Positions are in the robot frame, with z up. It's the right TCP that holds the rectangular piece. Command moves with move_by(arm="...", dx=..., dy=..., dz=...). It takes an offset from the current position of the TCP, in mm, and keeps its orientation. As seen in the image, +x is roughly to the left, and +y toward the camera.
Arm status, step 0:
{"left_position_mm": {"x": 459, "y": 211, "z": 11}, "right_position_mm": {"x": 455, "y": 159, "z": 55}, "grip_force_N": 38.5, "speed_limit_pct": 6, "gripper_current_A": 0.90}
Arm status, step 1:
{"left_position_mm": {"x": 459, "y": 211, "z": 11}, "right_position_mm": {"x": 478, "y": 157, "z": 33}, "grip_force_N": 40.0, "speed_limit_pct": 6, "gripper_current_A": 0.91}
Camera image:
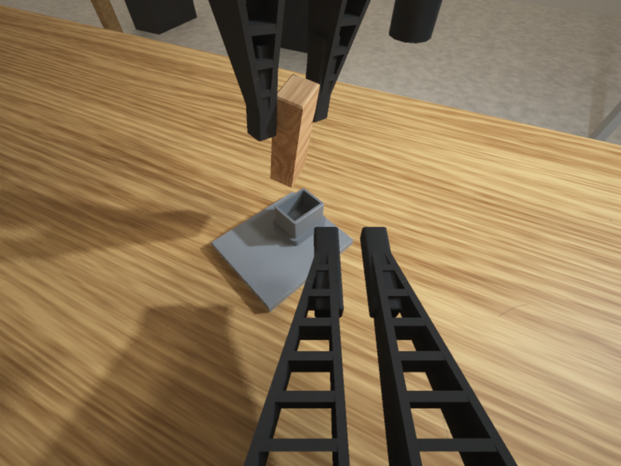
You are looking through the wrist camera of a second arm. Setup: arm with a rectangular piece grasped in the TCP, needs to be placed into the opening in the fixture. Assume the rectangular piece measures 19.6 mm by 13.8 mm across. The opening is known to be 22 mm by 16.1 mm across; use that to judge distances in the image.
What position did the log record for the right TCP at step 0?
{"x": 455, "y": 159, "z": 55}
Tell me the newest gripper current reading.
0.91 A
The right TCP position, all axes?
{"x": 478, "y": 157, "z": 33}
